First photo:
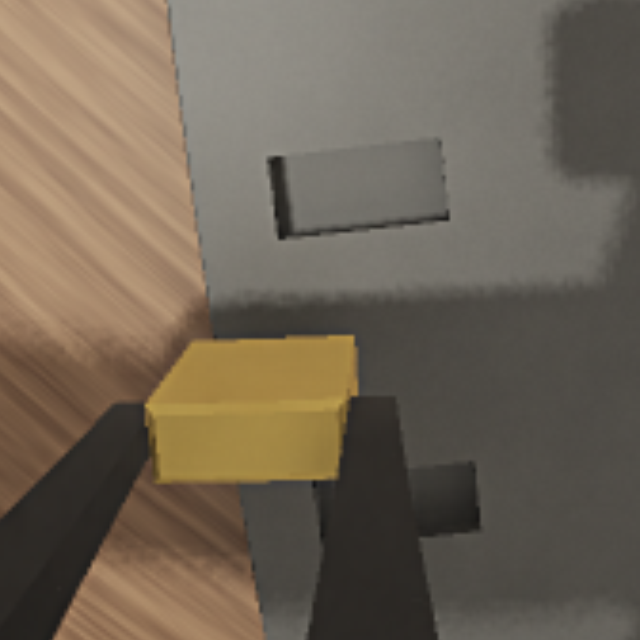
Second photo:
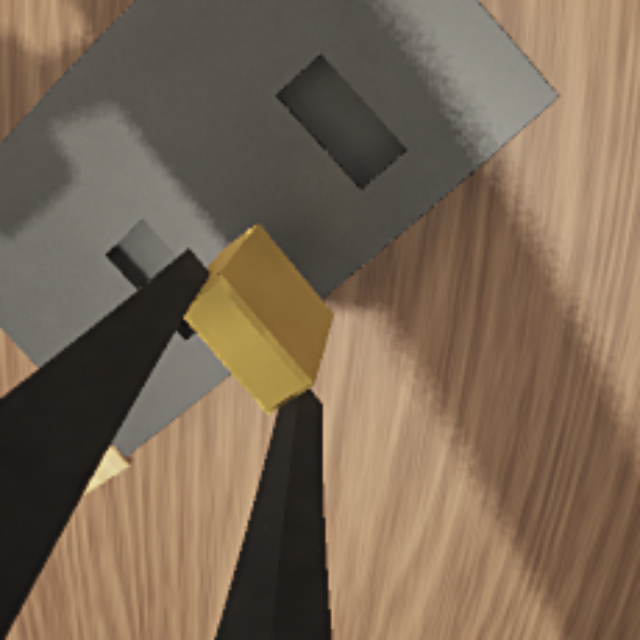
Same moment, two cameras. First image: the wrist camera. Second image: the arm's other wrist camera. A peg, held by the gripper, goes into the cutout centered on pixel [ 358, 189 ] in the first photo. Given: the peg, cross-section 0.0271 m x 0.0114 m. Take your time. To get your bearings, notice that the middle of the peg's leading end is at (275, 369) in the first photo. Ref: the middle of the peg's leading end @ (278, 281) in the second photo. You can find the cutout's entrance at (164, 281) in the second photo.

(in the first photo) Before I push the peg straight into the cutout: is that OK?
No. Twist the peg 4° anticlockwise, as seen from its tail end. Shift the peg 13 mm to the right and 29 mm toward the top of the picture. Then guide it straight in.
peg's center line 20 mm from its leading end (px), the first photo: (262, 405)
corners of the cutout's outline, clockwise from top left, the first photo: (267, 157), (440, 137), (449, 220), (277, 239)
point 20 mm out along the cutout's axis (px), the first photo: (353, 206)
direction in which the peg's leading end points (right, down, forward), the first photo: [0.02, -0.10, 0.99]
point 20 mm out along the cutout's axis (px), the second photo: (140, 308)
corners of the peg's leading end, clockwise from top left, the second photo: (229, 251), (258, 228), (327, 312), (297, 333)
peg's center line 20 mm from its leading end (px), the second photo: (261, 313)
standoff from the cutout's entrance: 14 mm
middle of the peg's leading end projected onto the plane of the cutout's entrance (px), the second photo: (285, 263)
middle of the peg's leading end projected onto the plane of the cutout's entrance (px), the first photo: (284, 346)
